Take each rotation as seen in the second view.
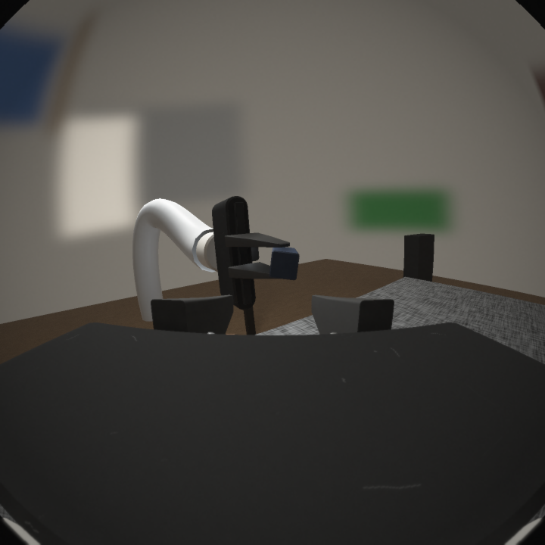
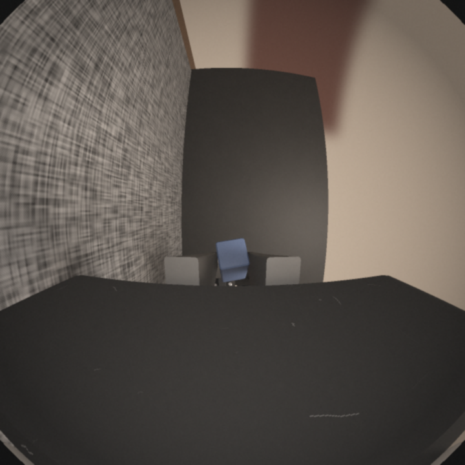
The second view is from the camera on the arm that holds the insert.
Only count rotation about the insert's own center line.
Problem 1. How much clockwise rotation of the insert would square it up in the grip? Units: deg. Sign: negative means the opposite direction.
11
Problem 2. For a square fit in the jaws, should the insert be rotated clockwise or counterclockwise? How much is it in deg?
Clockwise, 11°
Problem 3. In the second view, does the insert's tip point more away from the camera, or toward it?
Away
